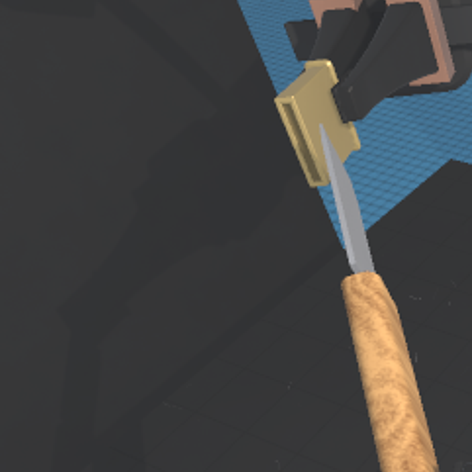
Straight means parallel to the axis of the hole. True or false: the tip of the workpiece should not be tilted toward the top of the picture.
True
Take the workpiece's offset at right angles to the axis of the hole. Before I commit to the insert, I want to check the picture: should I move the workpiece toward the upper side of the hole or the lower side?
Move it toward the upper side in the picture.
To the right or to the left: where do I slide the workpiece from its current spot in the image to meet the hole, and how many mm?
To the left, 11 mm
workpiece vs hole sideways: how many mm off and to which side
11 mm, right
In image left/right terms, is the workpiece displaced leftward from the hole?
No
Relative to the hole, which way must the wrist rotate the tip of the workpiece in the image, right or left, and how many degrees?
Right, 16.7 degrees
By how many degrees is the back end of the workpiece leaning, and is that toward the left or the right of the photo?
16.7°, toward the right.
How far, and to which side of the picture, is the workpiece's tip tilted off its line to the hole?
16.7° to the left
